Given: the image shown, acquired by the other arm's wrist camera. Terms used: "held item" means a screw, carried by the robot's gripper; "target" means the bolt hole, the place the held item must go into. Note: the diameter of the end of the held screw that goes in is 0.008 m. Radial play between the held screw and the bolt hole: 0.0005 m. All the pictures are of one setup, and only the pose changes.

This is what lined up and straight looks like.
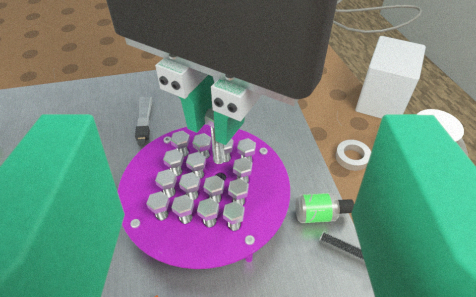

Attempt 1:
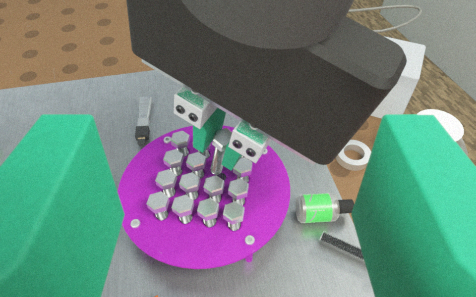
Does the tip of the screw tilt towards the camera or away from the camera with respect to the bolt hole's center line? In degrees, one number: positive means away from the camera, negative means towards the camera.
12
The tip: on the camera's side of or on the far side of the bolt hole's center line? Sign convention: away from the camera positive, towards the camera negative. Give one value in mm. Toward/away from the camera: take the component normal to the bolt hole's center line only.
-3.5
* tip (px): (216, 169)
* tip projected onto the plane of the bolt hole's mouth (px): (217, 180)
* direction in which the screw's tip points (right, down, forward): [-0.16, 0.49, 0.86]

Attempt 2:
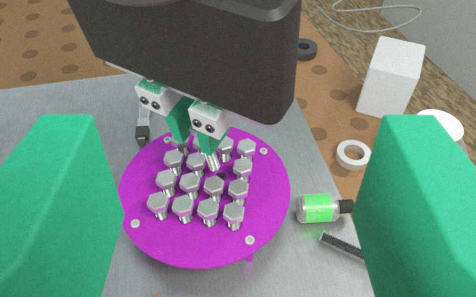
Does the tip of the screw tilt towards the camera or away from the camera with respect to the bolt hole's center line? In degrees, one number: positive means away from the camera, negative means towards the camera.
0
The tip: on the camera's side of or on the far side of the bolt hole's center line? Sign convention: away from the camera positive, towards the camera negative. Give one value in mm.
-0.2
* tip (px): (214, 166)
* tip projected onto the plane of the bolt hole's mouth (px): (215, 177)
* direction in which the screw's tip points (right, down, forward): [0.16, 0.63, 0.76]
